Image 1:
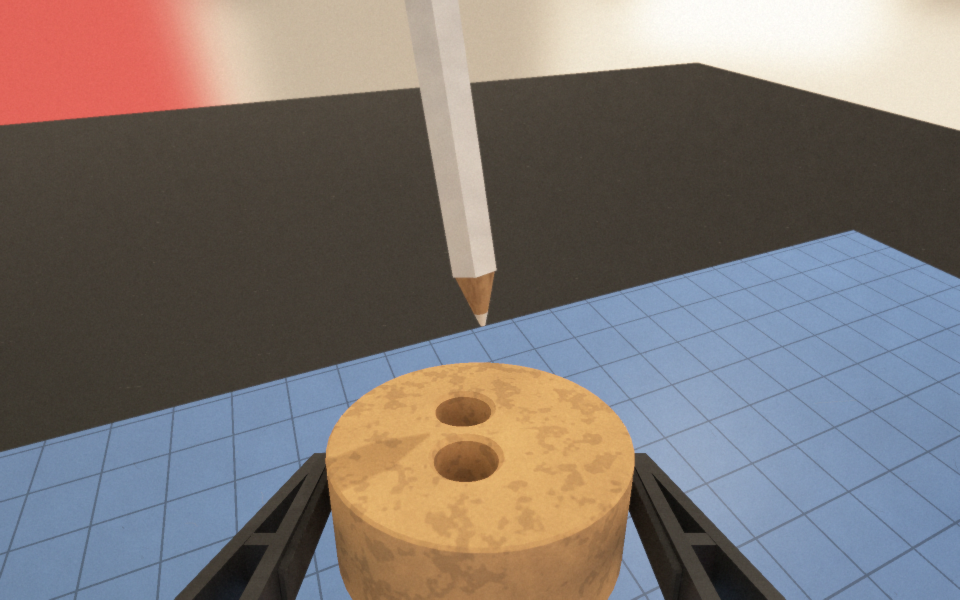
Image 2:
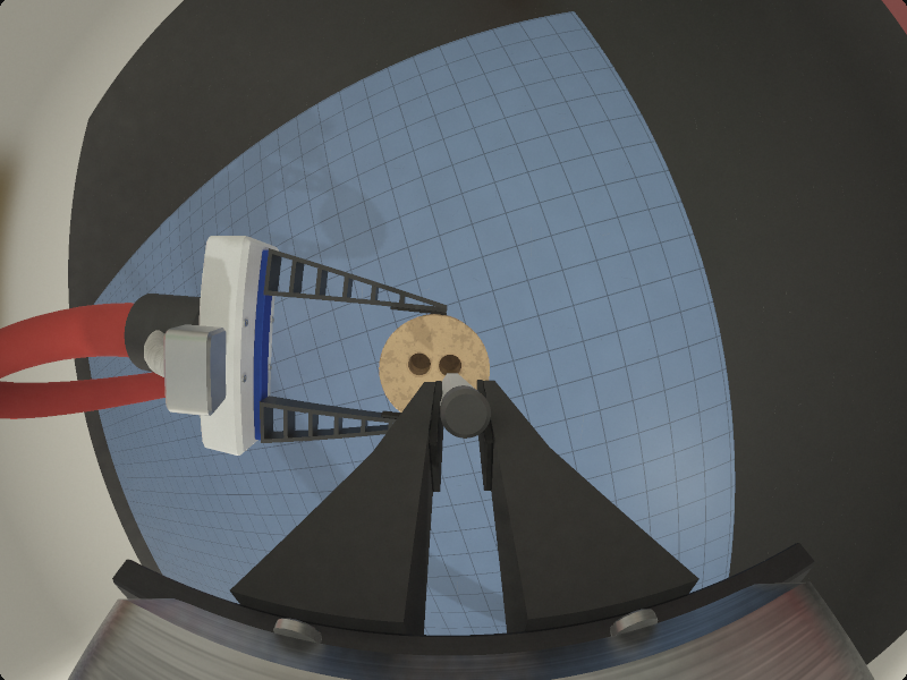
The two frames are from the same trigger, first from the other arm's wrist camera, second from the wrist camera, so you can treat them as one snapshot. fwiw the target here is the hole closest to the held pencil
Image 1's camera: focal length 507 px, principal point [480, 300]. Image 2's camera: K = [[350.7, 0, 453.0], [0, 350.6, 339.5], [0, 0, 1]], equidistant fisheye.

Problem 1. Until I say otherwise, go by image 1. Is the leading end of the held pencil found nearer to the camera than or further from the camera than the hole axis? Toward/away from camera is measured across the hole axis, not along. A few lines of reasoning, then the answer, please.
Leading end at [482, 325], hole at [463, 407]
Gap along the axis ≈ 20.8 mm
Pushed straight in, it lands at [482, 406]
Its miss has a component of 1.6 px further from the camera
Scale that way ≈ 2.3 px/mm
Offset = 1.6 / 2.3 = 0.7 mm
=> Further
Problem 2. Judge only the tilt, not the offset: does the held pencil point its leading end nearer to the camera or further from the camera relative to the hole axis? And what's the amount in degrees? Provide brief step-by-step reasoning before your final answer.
If it were straight, the held pencil would be seen about 67° from end-on
It's seen about 66° from end-on
Its back end leans 67 - 66 = 1° nearer to the camera, so its leading end points further from the camera
=> Further, 1 degree
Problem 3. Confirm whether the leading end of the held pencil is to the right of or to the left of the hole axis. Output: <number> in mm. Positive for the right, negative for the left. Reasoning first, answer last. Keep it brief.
Leading end at [482, 325], hole at [463, 407]
Gap along the axis ≈ 20.8 mm
Pushed straight in, it lands at [482, 406]
Its miss has a component of 19.1 px to the right
Scale that way ≈ 4.23 px/mm
Offset = 19.1 / 4.23 = 4.5 mm
=> 4.5
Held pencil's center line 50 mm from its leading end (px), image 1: [444, 84]
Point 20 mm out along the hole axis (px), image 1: [462, 329]
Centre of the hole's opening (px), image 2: [450, 365]
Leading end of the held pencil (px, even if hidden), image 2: [451, 381]
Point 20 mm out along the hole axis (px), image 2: [450, 372]
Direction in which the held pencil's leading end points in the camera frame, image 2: [-0.03, 0.06, 1.00]
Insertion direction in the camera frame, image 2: [-0.03, -0.09, 1.00]
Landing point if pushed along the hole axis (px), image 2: [450, 373]
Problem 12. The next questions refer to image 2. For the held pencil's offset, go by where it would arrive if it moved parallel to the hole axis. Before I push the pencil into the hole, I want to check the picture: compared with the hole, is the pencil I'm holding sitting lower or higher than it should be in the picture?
lower
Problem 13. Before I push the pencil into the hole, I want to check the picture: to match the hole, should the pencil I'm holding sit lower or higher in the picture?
higher
